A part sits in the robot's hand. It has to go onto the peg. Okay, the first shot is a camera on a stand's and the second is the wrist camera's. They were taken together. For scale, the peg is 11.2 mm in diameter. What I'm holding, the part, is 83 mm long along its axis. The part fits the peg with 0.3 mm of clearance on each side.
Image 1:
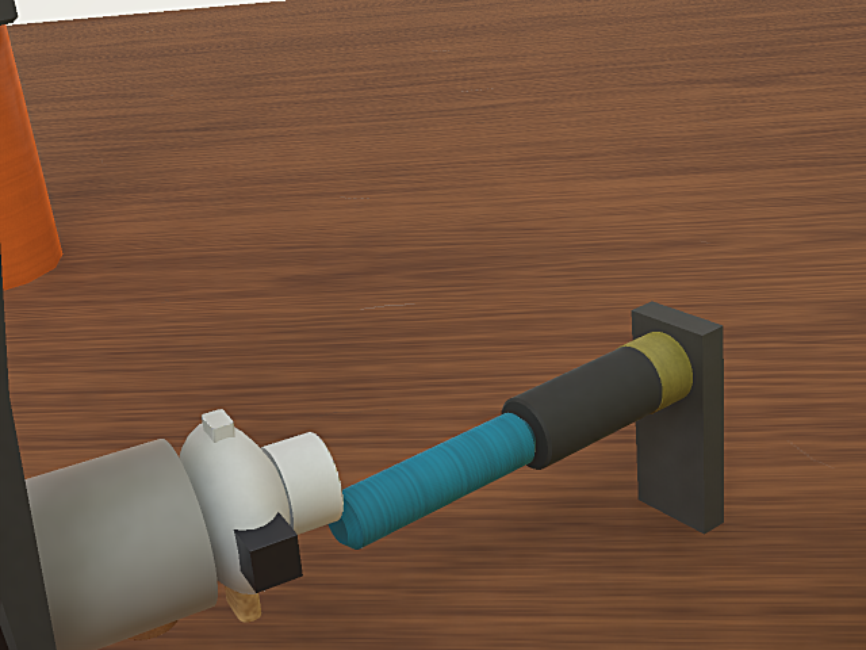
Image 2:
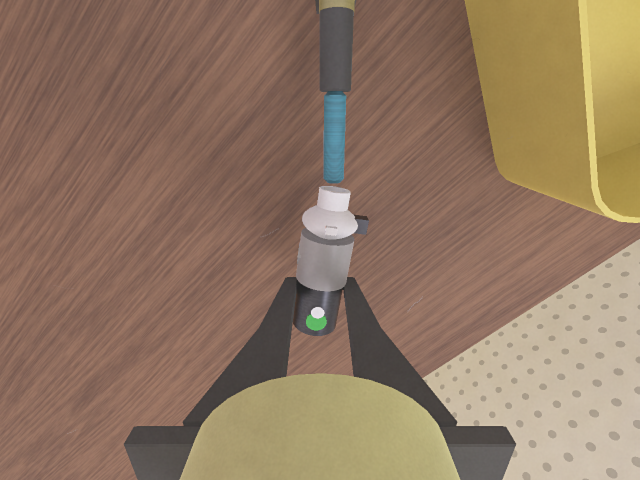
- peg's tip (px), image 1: (336, 526)
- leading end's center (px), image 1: (324, 476)
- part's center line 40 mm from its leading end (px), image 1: (101, 550)
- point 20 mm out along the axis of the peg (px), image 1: (240, 572)
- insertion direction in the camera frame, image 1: [0.80, -0.32, 0.51]
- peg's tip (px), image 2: (333, 182)
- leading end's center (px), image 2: (335, 189)
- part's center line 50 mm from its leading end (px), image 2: (321, 274)
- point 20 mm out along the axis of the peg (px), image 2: (332, 216)
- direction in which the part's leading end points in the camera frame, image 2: [0.14, -0.92, -0.36]
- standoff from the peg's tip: 1 mm
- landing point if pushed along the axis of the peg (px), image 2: (335, 186)
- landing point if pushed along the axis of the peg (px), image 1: (329, 473)
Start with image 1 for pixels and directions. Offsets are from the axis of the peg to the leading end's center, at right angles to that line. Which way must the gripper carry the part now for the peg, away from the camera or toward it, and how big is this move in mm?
Away from the camera, 7 mm.
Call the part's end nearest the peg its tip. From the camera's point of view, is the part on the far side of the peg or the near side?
The near side
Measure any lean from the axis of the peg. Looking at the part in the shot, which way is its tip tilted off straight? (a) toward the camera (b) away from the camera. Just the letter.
a
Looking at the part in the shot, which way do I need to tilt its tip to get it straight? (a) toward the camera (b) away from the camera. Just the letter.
b
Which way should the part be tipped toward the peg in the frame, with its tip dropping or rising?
rising
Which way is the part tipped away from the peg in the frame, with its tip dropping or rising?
dropping
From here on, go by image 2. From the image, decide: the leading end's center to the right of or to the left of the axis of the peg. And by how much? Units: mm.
right, 1 mm
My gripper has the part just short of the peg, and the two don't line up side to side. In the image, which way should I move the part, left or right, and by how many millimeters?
Left, 1 mm
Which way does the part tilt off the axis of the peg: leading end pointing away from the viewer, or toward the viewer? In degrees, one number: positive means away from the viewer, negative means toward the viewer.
2
